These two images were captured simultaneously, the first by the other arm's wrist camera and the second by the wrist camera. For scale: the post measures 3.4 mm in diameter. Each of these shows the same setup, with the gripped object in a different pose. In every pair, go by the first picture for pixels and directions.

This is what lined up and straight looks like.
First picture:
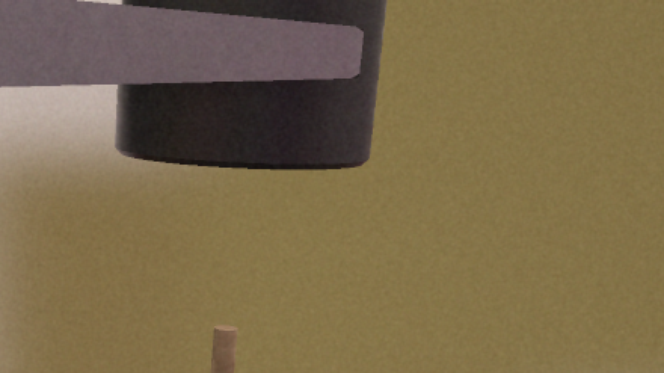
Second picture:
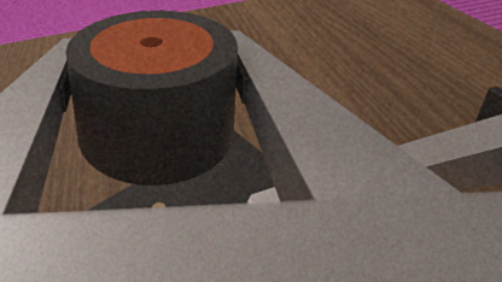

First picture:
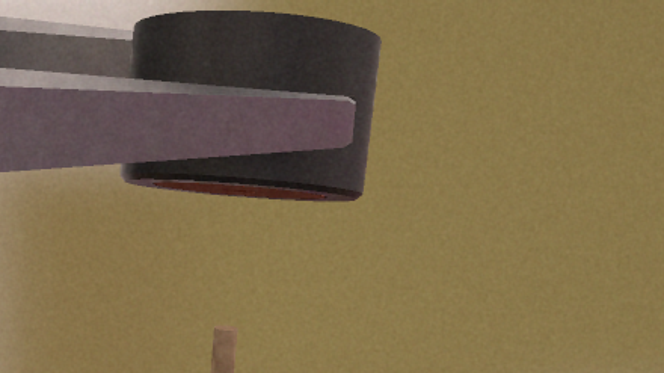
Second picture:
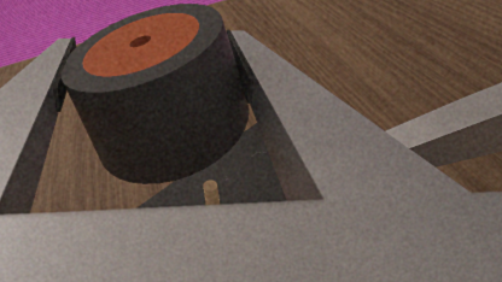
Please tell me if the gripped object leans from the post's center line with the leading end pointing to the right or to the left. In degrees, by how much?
1.6° left
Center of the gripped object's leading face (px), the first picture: (238, 190)

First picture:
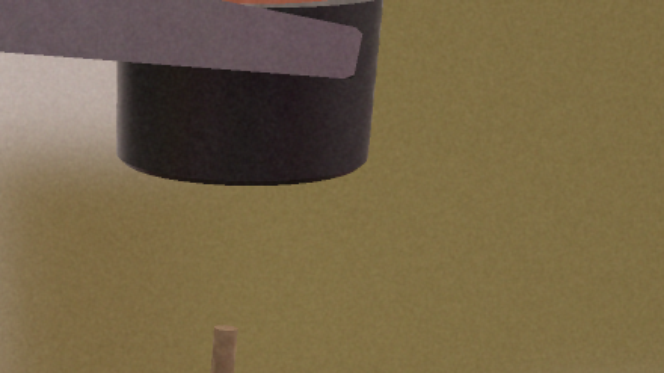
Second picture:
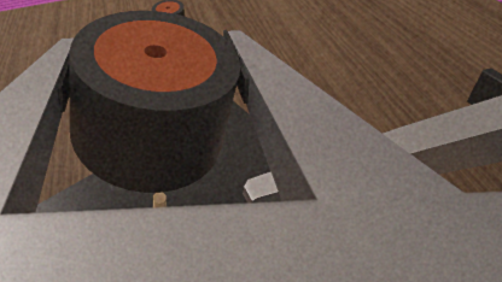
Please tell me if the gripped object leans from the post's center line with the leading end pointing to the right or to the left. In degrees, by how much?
1.4° right
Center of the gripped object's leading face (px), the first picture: (239, 158)

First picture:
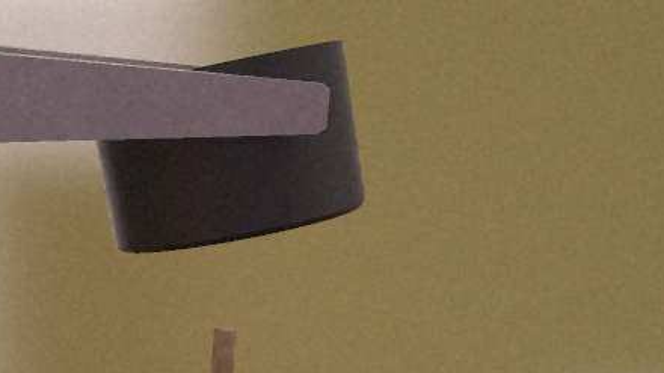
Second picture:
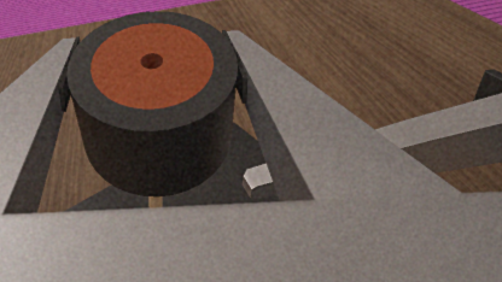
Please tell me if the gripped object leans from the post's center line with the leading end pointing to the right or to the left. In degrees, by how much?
13.9° right
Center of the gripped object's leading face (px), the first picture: (238, 227)

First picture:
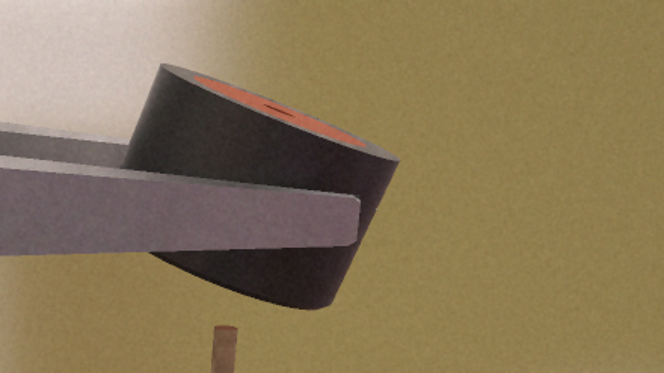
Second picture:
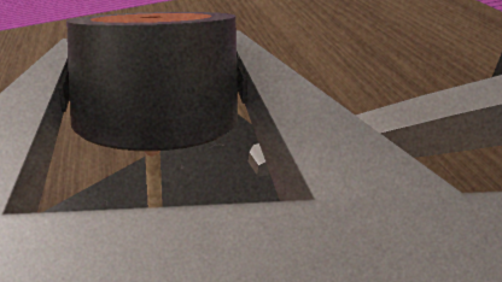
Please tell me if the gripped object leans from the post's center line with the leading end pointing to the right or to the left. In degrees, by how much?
18.8° left
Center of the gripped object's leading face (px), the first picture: (215, 258)

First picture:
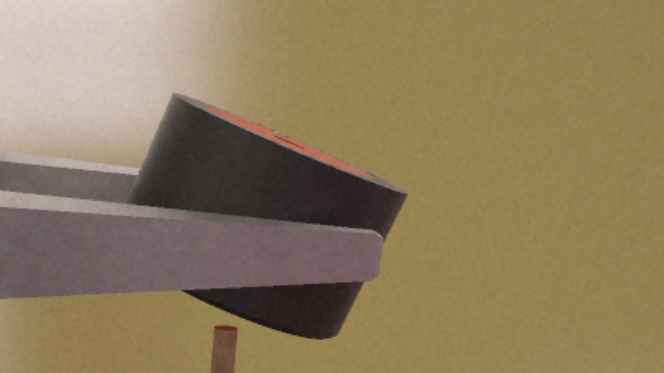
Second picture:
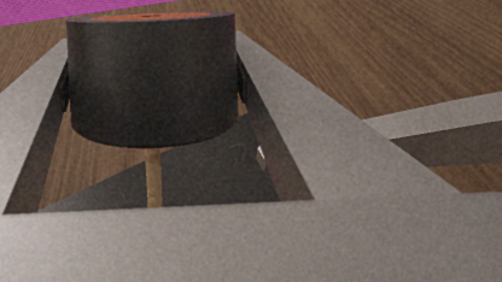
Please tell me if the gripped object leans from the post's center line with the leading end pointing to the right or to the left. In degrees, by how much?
20.0° left
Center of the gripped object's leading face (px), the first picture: (222, 286)
